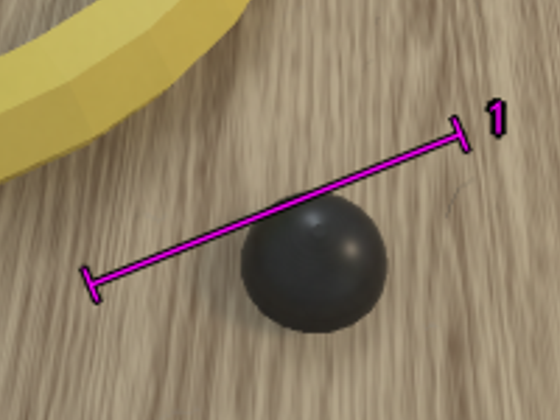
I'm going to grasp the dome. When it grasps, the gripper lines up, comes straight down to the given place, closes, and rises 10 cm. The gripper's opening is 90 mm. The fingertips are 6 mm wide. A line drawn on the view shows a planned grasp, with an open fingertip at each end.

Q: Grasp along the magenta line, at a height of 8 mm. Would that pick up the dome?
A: No
